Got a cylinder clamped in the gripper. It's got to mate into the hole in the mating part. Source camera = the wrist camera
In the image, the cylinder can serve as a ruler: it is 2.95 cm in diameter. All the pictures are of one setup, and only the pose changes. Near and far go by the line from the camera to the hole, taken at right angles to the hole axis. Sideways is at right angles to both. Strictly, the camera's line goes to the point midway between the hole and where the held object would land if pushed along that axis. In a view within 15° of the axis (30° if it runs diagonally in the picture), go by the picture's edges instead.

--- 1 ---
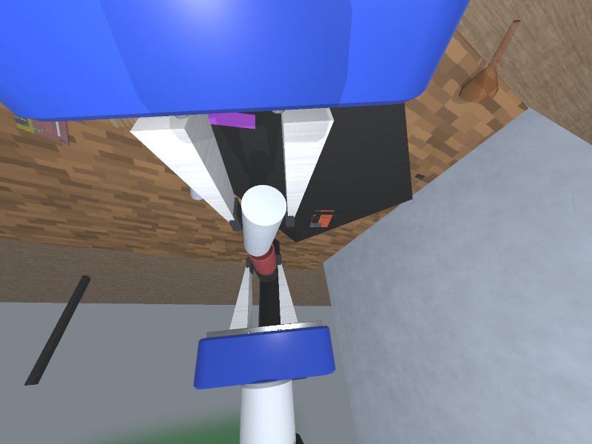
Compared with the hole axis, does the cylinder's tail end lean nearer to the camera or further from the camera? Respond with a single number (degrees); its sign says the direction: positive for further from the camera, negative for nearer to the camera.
-17
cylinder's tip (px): [257, 243]
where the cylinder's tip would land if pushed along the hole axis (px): [260, 252]

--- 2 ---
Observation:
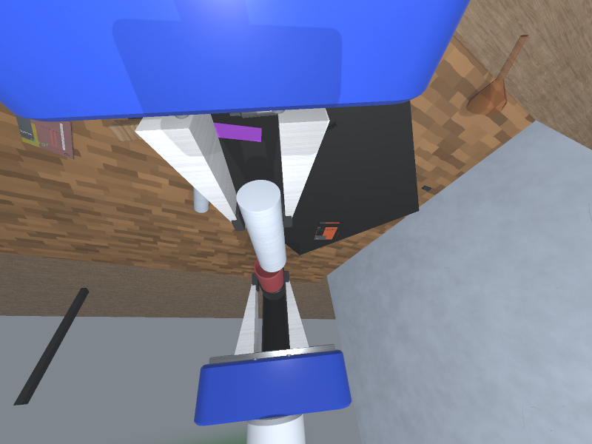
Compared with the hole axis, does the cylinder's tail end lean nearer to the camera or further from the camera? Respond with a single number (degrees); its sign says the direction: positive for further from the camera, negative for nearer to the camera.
-1
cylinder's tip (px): [272, 259]
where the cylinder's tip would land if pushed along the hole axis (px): [274, 267]

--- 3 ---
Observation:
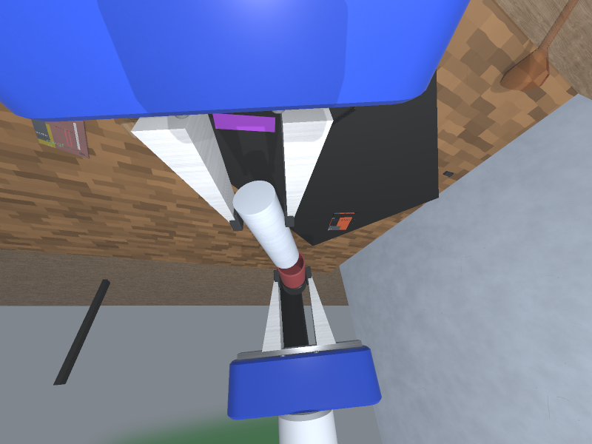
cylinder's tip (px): [285, 255]
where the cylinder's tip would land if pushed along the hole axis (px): [286, 261]

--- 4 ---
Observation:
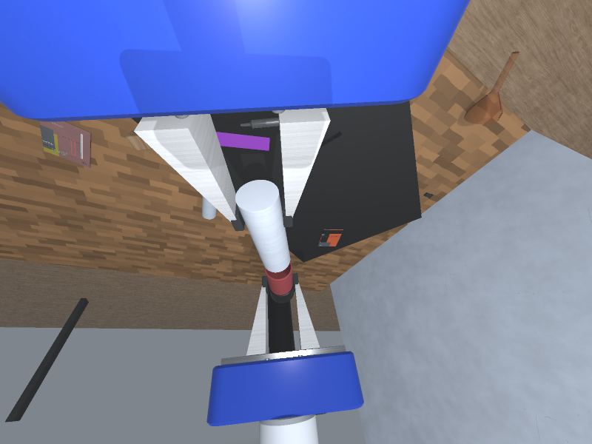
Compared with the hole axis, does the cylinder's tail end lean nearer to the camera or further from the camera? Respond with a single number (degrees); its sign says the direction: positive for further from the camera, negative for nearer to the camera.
-3
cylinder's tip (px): [276, 259]
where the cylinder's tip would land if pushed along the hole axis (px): [278, 270]

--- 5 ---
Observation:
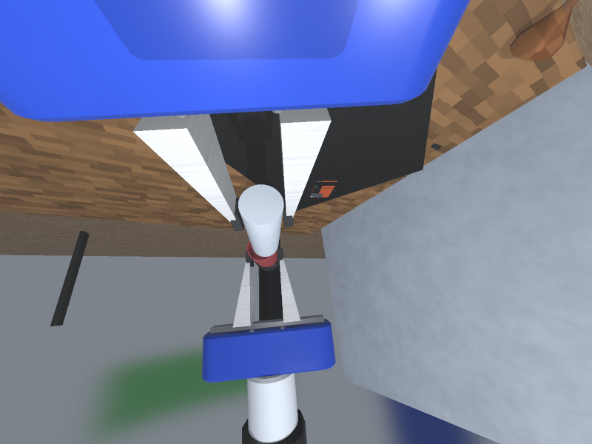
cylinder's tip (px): [265, 243]
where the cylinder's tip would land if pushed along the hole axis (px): [265, 245]

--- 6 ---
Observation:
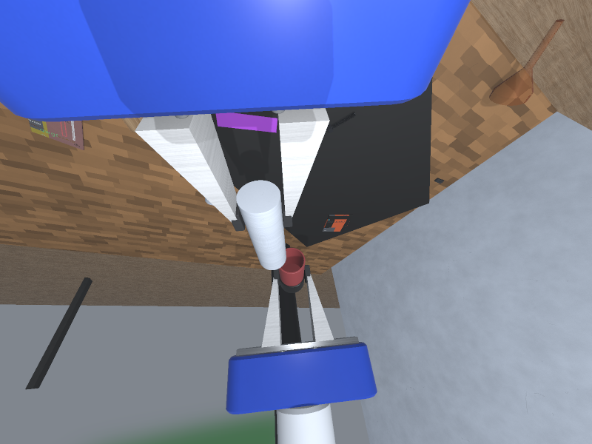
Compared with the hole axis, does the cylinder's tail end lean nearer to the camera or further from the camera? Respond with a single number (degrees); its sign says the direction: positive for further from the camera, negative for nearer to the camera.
0
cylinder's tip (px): [272, 257]
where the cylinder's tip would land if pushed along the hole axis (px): [274, 263]
